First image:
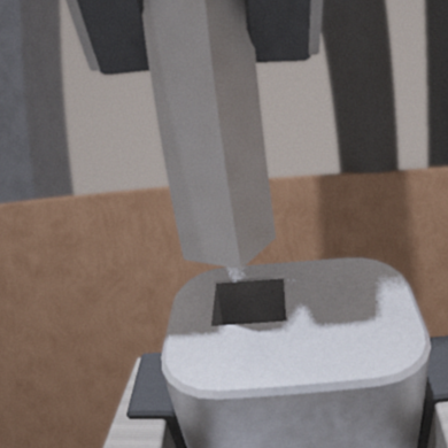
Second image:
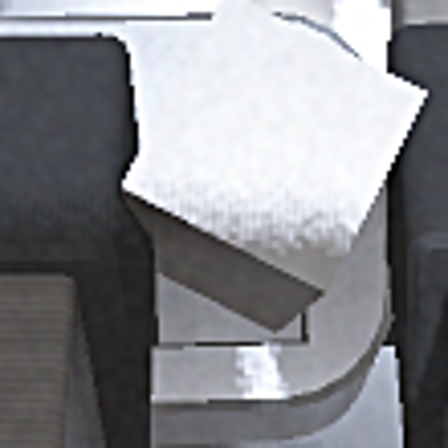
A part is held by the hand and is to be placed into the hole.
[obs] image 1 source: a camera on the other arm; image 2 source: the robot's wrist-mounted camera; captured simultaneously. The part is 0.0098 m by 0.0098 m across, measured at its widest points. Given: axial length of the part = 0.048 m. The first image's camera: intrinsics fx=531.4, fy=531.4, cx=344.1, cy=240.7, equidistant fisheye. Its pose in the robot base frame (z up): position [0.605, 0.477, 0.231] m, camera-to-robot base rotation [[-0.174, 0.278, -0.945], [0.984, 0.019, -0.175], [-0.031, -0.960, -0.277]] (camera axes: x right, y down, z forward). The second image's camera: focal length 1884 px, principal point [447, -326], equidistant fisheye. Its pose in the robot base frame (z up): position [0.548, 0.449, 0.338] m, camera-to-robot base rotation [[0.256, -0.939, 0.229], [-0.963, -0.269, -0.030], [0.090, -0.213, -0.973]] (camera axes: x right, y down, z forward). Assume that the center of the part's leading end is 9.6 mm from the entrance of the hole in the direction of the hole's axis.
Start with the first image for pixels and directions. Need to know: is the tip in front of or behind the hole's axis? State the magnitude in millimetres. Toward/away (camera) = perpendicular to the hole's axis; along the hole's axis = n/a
0 mm
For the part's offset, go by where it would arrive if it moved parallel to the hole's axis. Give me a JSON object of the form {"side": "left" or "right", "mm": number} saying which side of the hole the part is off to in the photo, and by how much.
{"side": "left", "mm": 2}
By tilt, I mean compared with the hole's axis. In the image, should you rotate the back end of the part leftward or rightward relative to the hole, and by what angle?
Rightward, 2.0°
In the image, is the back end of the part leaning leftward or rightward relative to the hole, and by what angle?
Leftward, 2.0°
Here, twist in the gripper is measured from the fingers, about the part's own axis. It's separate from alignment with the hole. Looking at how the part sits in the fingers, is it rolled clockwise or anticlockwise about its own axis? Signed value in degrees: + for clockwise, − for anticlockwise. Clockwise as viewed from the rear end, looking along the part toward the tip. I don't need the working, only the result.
29.1
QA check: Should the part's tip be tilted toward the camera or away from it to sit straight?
The tip should be tilted 5.1° away from the camera.
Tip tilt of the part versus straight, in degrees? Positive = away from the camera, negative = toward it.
-5.1°
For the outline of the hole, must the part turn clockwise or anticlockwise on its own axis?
Anticlockwise
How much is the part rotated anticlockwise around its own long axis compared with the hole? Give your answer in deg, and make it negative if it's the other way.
-28.9
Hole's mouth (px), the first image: [248, 299]
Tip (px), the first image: [230, 248]
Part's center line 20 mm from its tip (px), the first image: [209, 110]
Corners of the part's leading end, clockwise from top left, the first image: [183, 259], [221, 230], [276, 237], [241, 269]
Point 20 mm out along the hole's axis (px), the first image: [234, 179]
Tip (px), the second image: [244, 237]
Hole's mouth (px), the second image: [224, 266]
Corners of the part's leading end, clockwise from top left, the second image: [212, 142], [340, 207], [276, 333], [146, 267]
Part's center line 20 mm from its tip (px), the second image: [253, 207]
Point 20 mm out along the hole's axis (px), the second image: [214, 217]
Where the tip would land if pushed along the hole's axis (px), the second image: [246, 259]
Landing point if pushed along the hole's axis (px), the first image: [238, 302]
